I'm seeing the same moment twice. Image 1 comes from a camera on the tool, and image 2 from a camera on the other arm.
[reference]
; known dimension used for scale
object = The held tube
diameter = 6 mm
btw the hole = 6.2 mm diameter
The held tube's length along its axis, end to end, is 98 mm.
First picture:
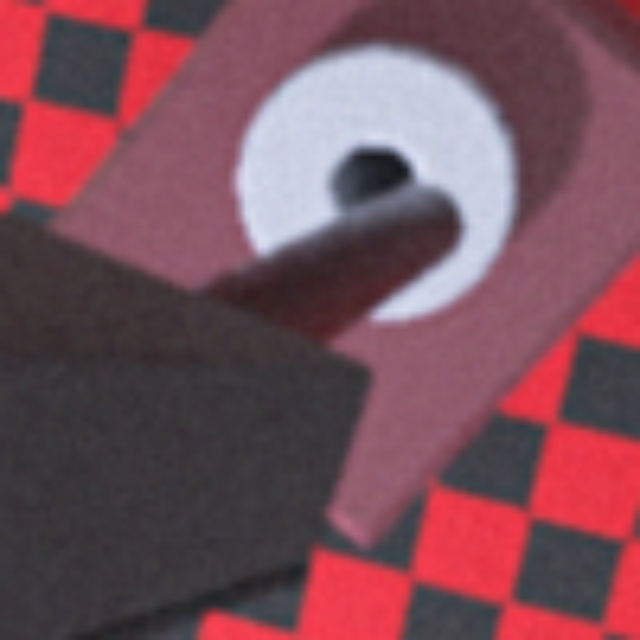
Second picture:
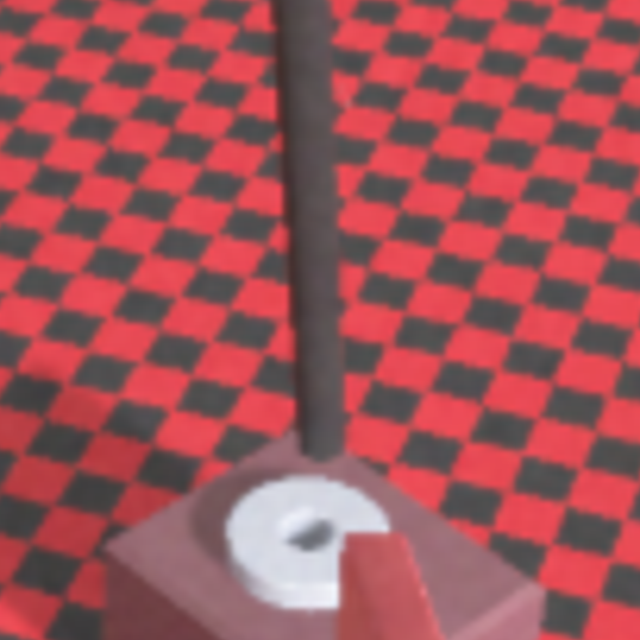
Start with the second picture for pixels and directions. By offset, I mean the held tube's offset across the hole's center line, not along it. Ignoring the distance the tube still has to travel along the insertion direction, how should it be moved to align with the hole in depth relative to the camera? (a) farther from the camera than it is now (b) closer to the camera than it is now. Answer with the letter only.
b
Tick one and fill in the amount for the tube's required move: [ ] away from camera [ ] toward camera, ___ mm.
Toward camera, 4.0 mm
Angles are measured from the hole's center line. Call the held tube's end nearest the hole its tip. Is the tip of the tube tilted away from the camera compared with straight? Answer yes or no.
yes
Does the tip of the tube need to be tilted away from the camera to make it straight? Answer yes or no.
no
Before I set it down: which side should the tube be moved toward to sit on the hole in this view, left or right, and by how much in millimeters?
Left, 1.1 millimeters
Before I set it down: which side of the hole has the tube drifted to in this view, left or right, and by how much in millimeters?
Right, 1.1 millimeters
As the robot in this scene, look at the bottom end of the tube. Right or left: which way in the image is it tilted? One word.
right
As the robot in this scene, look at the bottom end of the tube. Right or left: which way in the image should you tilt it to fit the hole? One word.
left
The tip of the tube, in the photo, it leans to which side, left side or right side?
right
